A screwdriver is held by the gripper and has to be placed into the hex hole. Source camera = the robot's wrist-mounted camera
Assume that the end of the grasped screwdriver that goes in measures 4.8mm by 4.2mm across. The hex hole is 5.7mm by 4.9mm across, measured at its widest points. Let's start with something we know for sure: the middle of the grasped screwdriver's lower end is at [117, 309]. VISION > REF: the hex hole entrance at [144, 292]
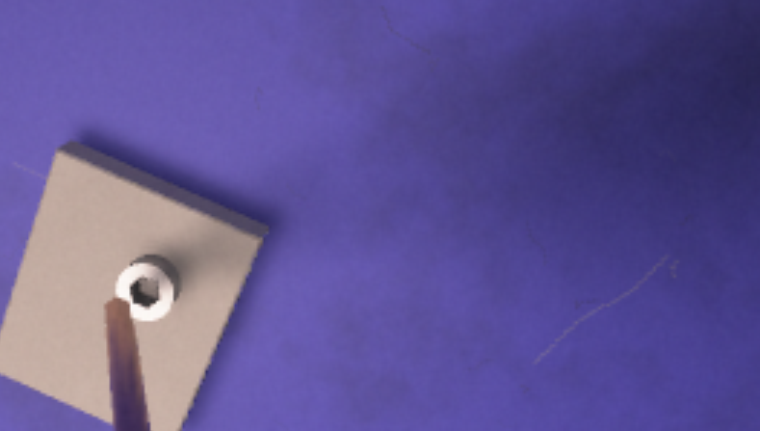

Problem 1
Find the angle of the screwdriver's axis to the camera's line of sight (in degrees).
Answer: 20°
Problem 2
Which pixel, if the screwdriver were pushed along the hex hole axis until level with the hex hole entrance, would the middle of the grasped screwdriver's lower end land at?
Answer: [129, 295]
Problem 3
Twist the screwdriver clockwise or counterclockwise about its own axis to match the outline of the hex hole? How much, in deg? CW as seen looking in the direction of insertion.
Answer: Counterclockwise, 1°
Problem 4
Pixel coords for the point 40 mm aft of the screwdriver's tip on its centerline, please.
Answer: [130, 411]
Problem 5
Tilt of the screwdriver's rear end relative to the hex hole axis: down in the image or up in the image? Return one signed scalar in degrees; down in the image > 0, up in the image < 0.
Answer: 2
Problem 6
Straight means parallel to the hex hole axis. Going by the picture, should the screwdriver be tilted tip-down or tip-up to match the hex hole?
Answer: tip-down
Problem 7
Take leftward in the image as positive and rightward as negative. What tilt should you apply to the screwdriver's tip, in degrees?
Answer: -18°
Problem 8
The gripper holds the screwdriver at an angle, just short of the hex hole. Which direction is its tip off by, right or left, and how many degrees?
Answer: Left, 18 degrees
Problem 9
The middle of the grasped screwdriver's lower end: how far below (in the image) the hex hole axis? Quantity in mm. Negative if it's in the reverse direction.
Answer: 0.7
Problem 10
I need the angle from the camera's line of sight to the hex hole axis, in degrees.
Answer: 22°
